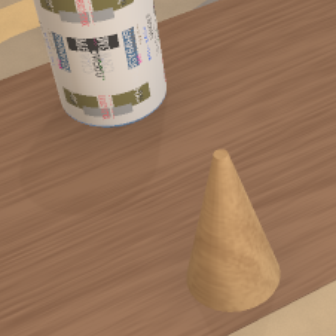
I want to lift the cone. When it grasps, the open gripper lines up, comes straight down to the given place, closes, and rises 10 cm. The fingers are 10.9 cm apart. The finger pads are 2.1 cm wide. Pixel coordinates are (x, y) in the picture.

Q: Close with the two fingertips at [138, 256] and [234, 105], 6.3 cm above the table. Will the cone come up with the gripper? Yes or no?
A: No
